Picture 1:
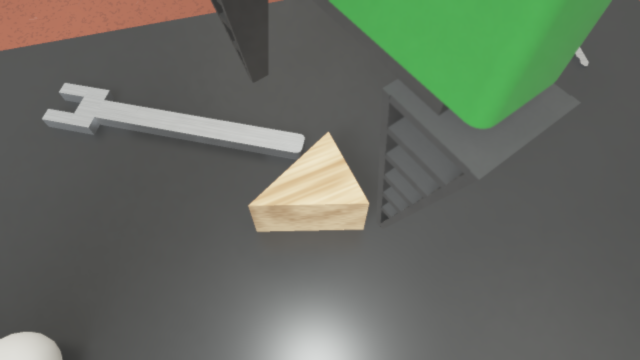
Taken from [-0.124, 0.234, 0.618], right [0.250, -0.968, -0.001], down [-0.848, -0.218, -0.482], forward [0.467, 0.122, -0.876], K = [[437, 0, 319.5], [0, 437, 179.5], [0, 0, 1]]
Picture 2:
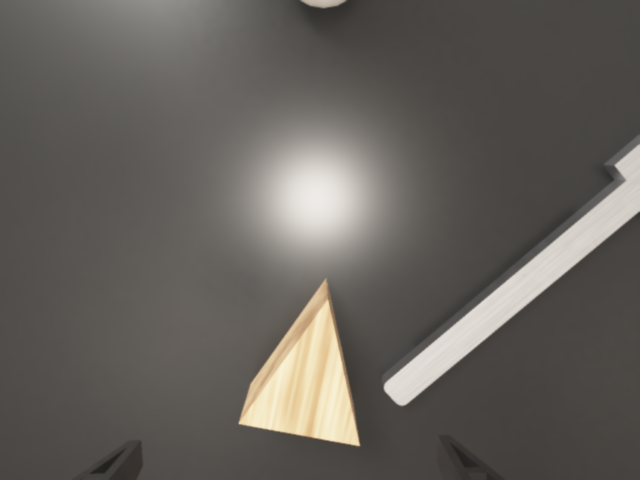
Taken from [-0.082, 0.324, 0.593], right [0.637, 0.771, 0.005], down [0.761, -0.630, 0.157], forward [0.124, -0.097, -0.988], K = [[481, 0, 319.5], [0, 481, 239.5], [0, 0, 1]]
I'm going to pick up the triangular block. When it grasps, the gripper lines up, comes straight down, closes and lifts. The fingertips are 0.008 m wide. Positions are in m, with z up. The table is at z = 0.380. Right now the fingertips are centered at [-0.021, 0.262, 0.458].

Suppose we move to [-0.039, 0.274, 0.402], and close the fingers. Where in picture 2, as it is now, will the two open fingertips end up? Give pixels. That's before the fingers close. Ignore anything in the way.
[183, 323] and [401, 320]

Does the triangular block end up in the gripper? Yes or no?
Yes
